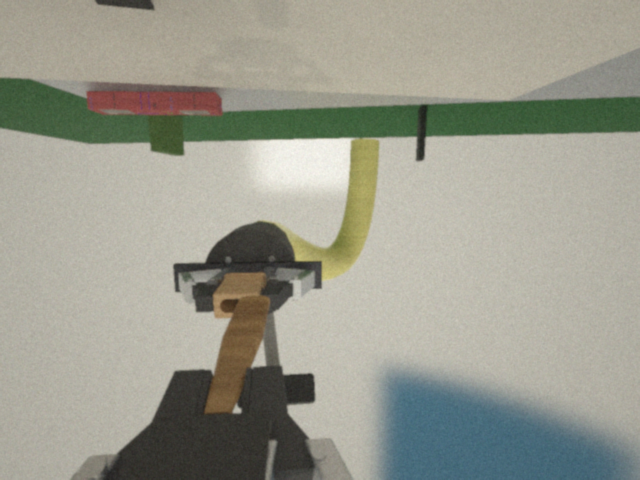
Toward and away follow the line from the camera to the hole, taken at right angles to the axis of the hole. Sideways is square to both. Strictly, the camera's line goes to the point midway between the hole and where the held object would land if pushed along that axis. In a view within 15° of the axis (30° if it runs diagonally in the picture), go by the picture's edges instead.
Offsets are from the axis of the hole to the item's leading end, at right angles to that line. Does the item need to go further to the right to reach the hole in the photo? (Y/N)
N
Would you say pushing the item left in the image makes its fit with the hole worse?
No
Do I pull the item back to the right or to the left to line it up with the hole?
left
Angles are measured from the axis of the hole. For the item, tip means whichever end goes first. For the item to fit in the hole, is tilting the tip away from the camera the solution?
Yes
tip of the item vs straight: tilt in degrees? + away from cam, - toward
-2°
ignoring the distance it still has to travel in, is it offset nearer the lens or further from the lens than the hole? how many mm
nearer the lens, 13 mm
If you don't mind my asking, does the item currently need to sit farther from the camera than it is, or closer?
farther
